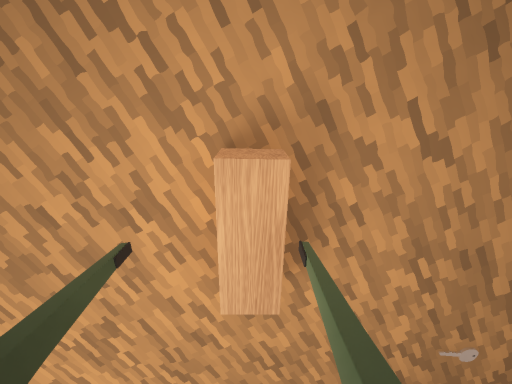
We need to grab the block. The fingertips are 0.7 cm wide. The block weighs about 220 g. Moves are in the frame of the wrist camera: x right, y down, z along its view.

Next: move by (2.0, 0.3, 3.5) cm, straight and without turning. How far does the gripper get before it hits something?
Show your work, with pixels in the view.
Path of the gripper's tip: (215, 245) to (250, 238)
Height above the table: 9.2 cm to 6.1 cm
Nothing is in the way.
Answer: All the way

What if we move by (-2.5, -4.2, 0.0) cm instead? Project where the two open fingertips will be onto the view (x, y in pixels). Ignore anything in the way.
(88, 173) and (255, 173)

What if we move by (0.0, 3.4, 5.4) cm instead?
(167, 272) and (286, 270)

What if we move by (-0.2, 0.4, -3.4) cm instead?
(82, 274) and (309, 272)

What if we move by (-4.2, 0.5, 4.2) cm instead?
(106, 240) and (233, 239)
